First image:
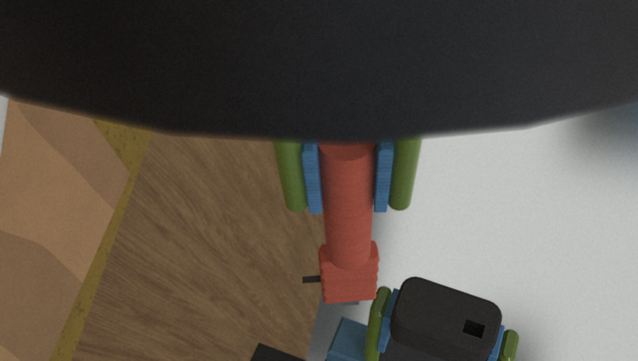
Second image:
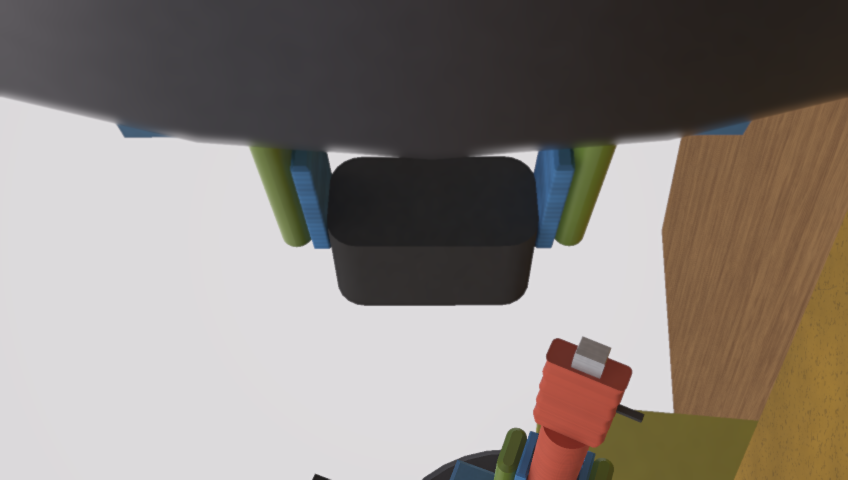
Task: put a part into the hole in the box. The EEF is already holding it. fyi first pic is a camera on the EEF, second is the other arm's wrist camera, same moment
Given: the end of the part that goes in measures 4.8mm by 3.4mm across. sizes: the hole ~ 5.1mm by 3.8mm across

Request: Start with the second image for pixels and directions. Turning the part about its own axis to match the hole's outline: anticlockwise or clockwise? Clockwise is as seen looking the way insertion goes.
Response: Clockwise

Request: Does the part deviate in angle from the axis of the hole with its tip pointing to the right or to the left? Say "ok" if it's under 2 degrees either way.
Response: ok

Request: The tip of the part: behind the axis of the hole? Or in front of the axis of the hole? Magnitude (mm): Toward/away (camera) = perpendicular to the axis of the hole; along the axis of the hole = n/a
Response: In front, 3 mm

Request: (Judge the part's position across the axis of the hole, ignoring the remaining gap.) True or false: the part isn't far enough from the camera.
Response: True

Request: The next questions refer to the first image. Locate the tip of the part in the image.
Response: (349, 299)

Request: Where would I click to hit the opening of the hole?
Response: (473, 328)

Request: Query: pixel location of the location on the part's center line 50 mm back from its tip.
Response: (347, 205)

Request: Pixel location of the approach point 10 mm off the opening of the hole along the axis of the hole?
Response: (480, 316)

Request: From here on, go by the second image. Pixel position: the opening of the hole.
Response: (381, 274)

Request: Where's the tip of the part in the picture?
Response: (593, 350)

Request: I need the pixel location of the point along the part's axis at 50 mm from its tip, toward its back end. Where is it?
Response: (555, 465)

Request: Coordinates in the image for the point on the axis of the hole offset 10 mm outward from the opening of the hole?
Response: (384, 308)

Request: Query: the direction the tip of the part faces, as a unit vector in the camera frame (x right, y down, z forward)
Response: [-0.01, -0.56, -0.83]

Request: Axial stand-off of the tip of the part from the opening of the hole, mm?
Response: 10 mm

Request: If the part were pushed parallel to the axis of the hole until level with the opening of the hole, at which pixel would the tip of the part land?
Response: (604, 317)

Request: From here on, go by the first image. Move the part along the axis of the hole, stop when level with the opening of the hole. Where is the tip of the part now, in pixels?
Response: (349, 312)
